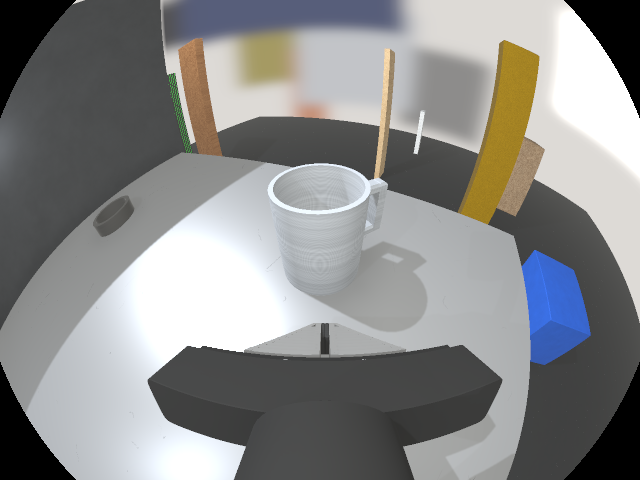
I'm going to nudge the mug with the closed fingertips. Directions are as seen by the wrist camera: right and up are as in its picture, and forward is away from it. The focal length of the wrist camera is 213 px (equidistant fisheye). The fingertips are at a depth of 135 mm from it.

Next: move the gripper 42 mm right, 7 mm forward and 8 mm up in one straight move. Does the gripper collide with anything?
No

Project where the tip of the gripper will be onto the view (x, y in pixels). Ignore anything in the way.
(383, 315)

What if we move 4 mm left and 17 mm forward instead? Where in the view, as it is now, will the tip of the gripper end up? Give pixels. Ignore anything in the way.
(318, 322)

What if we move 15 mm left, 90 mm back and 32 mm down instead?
(290, 478)

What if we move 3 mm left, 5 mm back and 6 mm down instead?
(320, 342)
